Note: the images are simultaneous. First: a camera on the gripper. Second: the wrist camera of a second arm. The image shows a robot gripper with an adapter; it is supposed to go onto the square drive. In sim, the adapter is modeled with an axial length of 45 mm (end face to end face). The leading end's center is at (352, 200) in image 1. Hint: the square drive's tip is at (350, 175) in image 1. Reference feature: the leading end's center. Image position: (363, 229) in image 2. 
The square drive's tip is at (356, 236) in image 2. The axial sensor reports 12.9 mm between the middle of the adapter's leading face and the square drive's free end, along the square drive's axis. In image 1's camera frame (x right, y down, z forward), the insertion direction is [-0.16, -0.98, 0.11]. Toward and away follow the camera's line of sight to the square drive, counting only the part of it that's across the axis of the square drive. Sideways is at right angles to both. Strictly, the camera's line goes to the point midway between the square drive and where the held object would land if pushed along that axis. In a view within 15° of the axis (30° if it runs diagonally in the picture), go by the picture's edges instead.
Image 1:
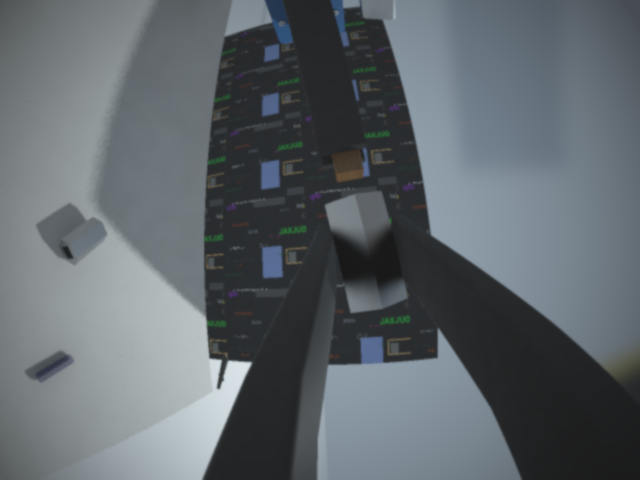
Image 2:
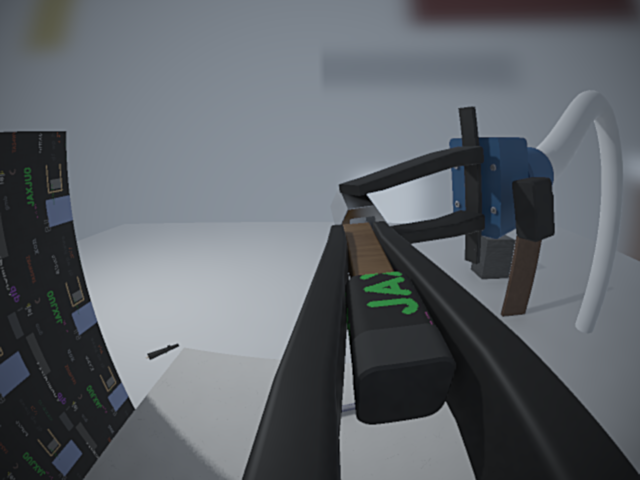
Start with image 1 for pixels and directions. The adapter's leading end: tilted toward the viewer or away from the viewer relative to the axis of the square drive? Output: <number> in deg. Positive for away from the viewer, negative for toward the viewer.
-3
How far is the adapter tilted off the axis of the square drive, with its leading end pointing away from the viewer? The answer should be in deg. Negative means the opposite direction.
-3
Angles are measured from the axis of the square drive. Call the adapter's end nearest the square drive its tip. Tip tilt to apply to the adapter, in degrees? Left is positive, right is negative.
-4°
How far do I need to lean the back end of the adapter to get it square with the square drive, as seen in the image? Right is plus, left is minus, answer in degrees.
-4°
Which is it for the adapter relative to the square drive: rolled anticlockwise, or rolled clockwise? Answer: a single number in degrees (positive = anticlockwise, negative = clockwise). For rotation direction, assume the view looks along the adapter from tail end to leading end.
-3
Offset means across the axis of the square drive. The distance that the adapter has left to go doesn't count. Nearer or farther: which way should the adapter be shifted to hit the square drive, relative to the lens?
Farther
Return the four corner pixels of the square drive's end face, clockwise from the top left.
(335, 174), (364, 169), (363, 177), (337, 182)
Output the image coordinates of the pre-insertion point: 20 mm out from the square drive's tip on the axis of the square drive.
(358, 218)
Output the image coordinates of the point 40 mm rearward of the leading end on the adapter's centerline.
(374, 291)
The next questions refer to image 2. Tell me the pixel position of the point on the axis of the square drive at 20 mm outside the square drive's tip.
(352, 223)
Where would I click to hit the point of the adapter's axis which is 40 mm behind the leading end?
(352, 205)
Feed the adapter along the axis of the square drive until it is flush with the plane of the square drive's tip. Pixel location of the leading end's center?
(367, 238)
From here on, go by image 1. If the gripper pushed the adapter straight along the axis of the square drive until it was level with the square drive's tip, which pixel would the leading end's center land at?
(346, 173)
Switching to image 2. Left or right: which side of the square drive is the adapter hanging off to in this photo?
right
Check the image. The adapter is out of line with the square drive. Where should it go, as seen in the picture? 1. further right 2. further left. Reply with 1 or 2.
2
